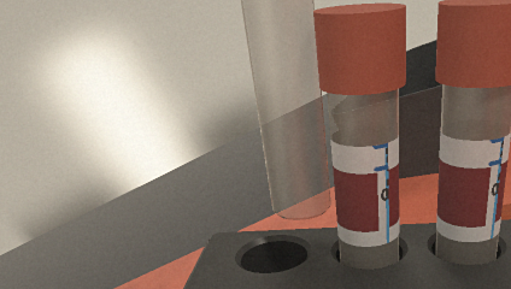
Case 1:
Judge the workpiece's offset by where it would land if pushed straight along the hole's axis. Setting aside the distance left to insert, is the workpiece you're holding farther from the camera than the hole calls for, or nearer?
Farther
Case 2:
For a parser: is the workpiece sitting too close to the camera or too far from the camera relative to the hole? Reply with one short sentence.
It is too far from the camera.
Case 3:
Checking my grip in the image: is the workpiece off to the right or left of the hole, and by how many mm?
Right, 9.3 mm
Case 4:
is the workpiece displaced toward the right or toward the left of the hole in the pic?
toward the right
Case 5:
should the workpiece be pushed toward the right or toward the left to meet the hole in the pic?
toward the left
